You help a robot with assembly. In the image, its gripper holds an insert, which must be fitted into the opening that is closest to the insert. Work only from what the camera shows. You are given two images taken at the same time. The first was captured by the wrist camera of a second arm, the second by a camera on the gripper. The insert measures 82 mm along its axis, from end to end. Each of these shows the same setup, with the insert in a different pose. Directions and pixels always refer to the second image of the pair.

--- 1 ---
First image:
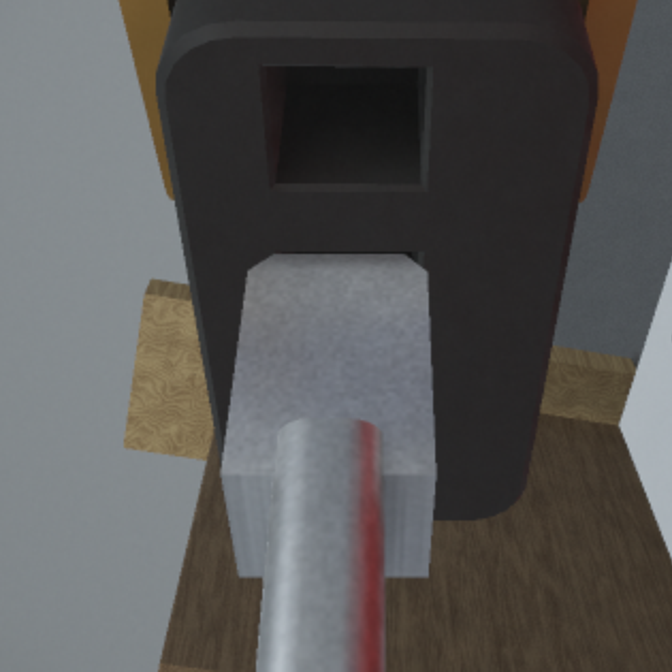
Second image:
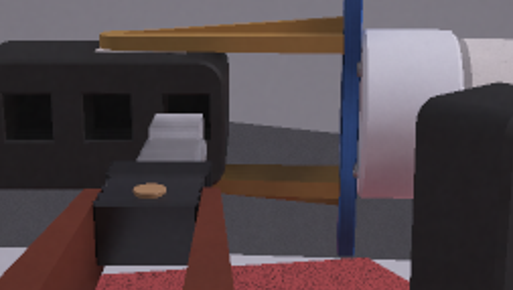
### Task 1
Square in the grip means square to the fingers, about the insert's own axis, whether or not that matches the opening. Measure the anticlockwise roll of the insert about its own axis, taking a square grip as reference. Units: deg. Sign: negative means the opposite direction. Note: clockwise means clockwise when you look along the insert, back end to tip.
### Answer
0
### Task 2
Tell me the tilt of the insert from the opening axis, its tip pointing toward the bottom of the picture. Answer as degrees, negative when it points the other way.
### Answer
0
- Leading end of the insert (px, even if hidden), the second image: (181, 133)

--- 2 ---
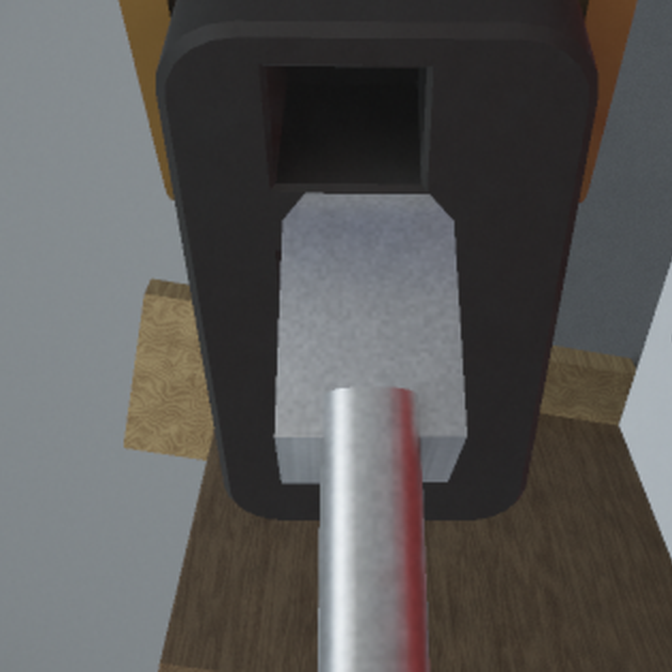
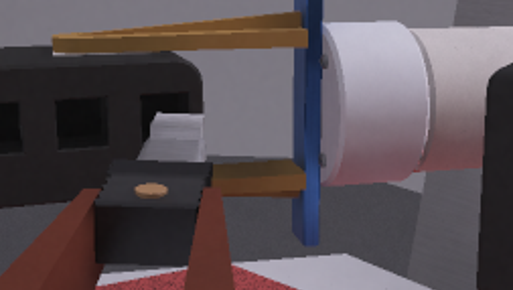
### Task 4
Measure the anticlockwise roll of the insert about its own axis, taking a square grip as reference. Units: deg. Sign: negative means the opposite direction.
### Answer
-2
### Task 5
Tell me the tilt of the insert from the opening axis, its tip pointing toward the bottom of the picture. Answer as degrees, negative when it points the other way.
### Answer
-1
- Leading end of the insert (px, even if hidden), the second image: (181, 133)

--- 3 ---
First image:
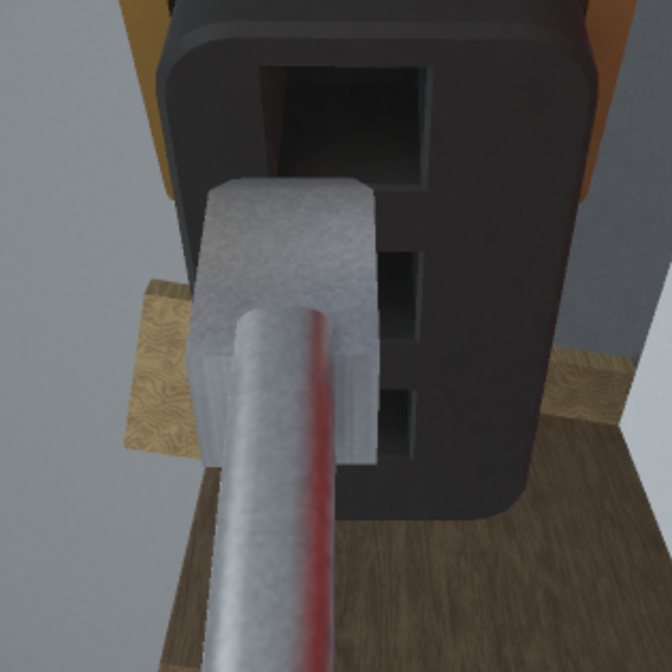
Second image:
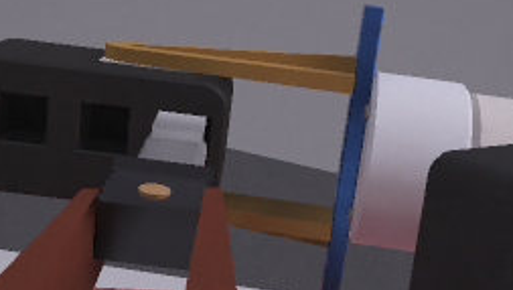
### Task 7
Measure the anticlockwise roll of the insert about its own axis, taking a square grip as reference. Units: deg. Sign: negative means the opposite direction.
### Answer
-8
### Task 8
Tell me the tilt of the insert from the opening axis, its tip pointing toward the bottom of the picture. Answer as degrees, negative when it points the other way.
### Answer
-2
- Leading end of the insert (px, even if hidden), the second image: (181, 133)
